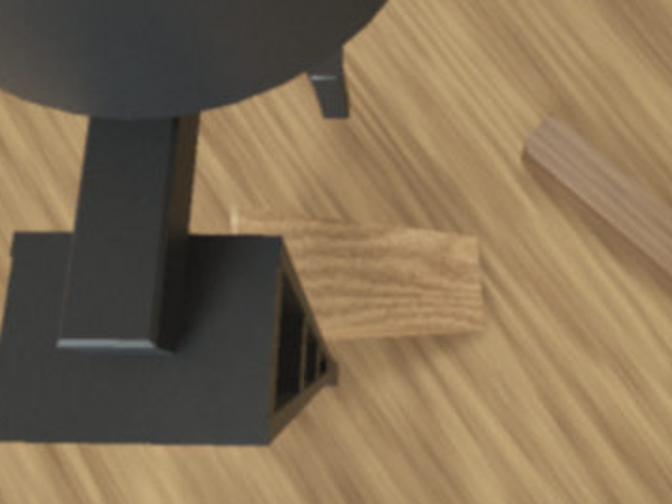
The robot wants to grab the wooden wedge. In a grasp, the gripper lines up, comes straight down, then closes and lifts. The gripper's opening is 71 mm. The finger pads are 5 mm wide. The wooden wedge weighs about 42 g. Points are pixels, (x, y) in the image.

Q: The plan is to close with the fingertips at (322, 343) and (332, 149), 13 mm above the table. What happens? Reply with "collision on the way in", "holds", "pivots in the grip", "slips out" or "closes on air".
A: holds
